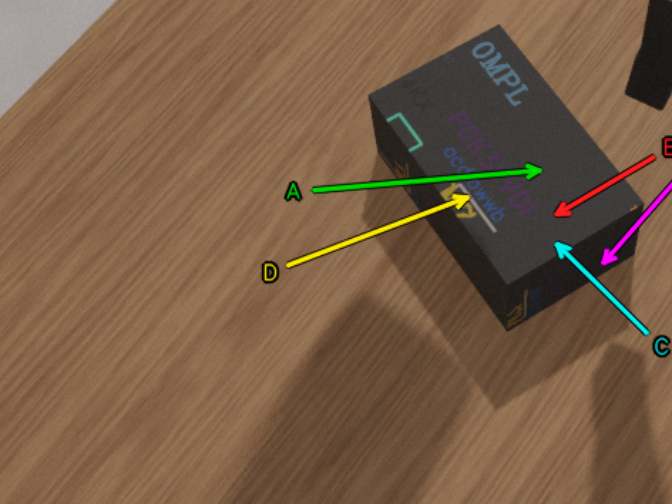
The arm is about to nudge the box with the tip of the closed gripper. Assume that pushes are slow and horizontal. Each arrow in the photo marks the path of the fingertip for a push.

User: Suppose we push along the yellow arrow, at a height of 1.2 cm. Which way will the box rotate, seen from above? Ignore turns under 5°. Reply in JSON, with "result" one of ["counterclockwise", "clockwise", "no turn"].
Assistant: {"result": "no turn"}
